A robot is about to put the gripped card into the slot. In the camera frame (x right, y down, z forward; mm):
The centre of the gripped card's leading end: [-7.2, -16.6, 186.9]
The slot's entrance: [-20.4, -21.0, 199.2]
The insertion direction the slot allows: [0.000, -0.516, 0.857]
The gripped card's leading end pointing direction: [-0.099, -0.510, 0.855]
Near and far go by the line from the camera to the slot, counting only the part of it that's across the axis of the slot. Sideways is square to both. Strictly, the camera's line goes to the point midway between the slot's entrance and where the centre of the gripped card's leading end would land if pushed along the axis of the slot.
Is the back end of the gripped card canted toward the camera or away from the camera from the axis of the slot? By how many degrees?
Toward, 1°
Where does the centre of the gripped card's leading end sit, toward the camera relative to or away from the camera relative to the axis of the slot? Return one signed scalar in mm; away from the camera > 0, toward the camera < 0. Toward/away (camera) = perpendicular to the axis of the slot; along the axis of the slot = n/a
-4.7
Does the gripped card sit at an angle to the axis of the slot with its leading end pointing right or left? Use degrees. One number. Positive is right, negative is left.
-6
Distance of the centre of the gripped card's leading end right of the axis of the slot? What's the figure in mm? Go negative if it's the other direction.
12.6
